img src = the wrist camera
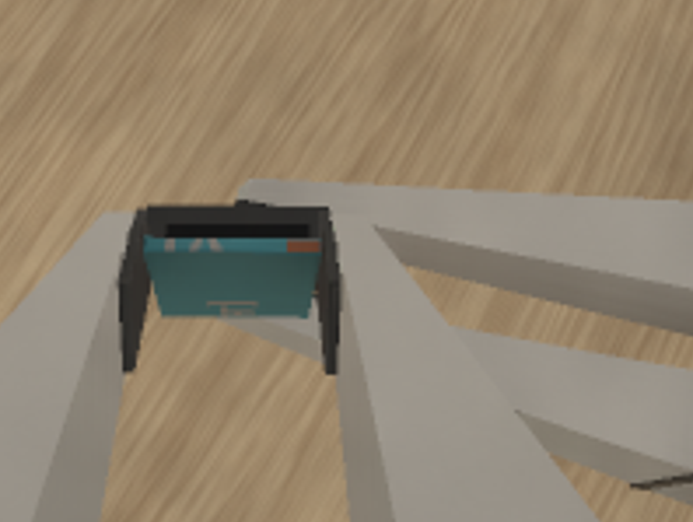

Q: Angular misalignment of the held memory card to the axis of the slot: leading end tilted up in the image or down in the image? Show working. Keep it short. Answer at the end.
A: Leading end at (235, 311)
30 mm back along its center line: (232, 250)
If it were straight, that would be at (238, 262)
The difference has a component of 13.0 px up in the image
At about 7.09 px/mm, that's 13.0 / 7.09 = 1.8 mm
Its tail end leans asin(1.8 / 30) = 3° that way, so its leading end points down in the image
So: Down
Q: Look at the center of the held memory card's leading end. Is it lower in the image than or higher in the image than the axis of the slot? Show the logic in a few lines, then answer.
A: Leading end at (235, 311), slot at (237, 231)
Gap along the axis ≈ 2.8 mm
Pushed straight in, it lands at (234, 315)
Its miss has a component of 83.8 px down in the image
Scale that way ≈ 5.75 px/mm
Offset = 83.8 / 5.75 = 14.6 mm
So: Lower
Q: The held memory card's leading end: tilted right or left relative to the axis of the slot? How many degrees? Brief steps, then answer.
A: Leading end at (235, 311)
30 mm back along its center line: (232, 250)
If it were straight, that would be at (238, 262)
The difference has a component of 6.1 px left
At about 7.37 px/mm, that's 6.1 / 7.37 = 0.8 mm
Its tail end leans asin(0.8 / 30) = 2° that way, so its leading end points right
So: Right, 2°
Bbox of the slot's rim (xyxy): [165, 223, 309, 239]
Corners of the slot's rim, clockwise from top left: (165, 223), (308, 224), (309, 239), (165, 238)
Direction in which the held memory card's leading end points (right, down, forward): [0.01, 0.42, 0.91]
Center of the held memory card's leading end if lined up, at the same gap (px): (237, 226)
